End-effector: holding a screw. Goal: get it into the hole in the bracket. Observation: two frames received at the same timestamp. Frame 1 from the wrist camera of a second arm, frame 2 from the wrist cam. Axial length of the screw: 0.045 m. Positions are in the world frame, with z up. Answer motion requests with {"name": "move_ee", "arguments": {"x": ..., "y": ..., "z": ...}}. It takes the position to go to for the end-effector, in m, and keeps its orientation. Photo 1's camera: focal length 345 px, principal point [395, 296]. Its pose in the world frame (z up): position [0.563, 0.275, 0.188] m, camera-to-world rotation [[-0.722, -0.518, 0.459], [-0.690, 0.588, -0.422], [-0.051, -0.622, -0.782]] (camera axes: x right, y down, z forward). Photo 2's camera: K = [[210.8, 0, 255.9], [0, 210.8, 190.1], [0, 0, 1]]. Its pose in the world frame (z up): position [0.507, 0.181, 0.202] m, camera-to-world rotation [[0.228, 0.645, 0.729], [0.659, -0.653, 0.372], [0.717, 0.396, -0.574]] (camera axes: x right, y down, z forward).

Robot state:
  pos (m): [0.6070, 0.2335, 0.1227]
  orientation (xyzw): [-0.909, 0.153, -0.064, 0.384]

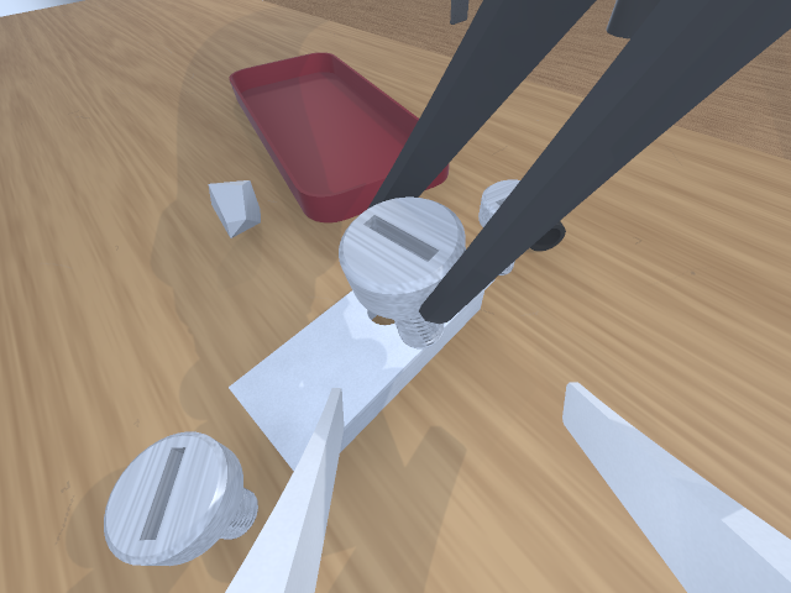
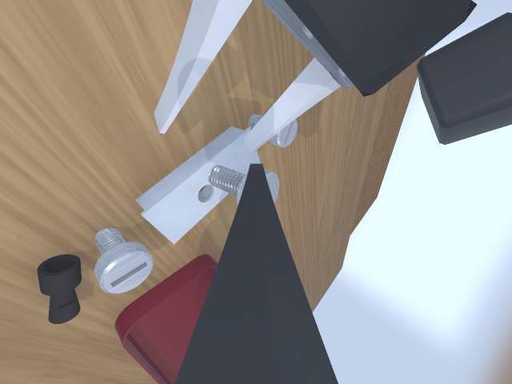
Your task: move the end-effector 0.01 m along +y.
{"name": "move_ee", "arguments": {"x": 0.6070, "y": 0.2435, "z": 0.1227}}
